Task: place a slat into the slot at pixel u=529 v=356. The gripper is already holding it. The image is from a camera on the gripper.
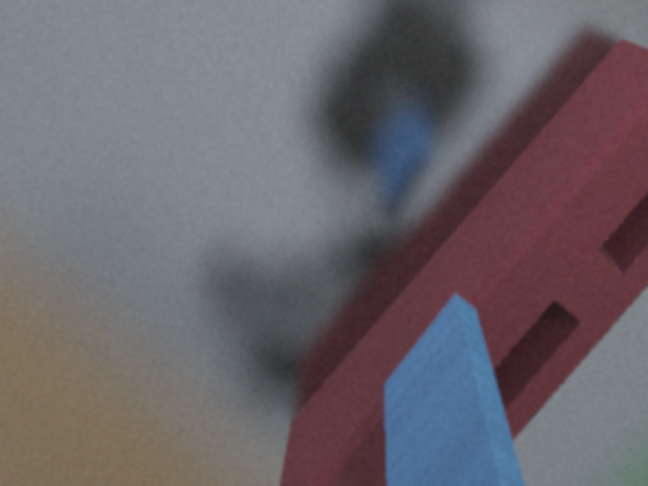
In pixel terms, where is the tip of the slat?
[429, 345]
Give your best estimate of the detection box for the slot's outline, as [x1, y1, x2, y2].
[477, 300, 581, 412]
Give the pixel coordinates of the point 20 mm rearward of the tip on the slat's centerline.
[446, 464]
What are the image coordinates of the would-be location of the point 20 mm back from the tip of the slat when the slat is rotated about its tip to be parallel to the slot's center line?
[445, 465]
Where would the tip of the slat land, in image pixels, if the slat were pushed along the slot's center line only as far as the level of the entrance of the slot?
[426, 317]
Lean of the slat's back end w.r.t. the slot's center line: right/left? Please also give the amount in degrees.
0°
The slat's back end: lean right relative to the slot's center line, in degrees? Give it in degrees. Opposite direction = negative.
0
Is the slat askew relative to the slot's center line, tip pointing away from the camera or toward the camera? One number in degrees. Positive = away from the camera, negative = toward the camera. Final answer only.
0
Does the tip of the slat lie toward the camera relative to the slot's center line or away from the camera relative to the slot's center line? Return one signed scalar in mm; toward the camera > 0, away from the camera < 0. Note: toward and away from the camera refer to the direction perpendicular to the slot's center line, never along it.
+10.8
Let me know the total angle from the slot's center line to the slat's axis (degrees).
0°
